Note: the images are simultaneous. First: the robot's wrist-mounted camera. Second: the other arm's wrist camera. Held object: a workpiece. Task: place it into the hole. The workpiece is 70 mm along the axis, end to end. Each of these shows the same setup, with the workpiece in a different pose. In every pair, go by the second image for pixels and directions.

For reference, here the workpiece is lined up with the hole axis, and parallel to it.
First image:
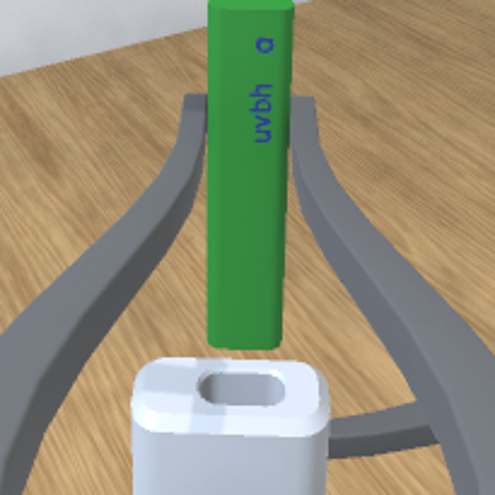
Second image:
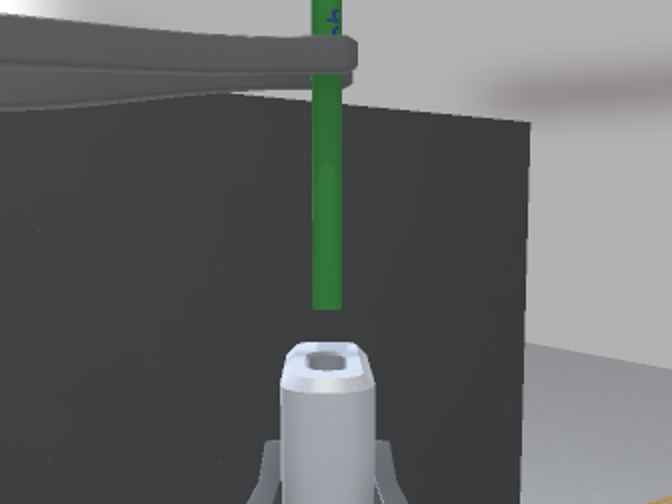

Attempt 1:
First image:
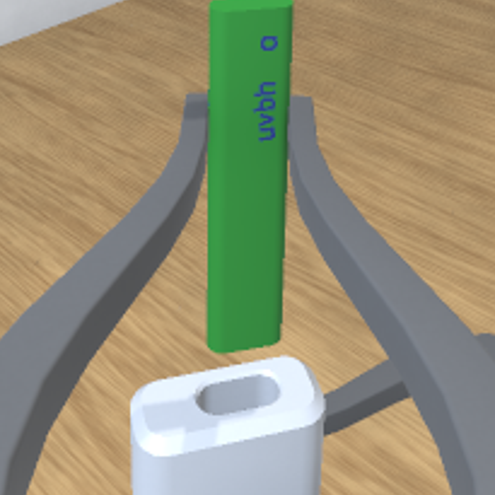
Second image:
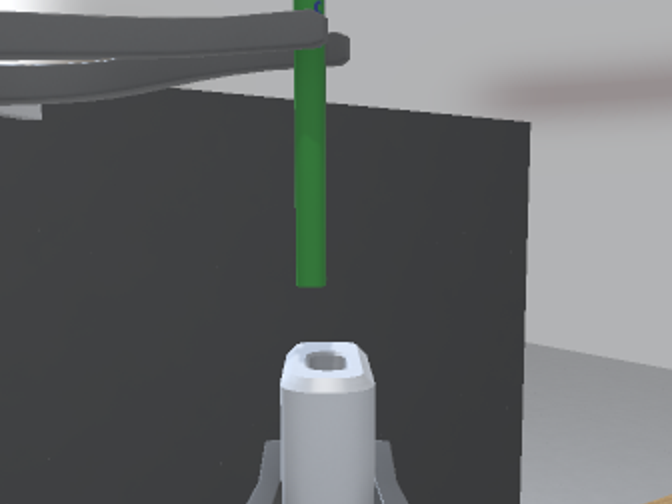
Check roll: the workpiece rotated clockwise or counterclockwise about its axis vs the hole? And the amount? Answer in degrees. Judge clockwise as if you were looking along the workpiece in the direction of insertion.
clockwise, 1°

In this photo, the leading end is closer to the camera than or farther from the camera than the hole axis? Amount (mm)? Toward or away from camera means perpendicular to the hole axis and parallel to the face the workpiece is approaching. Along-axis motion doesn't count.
farther, 0.1 mm

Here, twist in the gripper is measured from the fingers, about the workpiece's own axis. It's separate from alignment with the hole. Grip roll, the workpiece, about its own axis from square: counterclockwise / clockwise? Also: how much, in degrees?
counterclockwise, 15°

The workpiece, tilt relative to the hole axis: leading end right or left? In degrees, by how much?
0°

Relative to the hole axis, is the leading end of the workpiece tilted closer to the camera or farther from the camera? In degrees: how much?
0°

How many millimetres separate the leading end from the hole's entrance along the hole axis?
16.1 mm
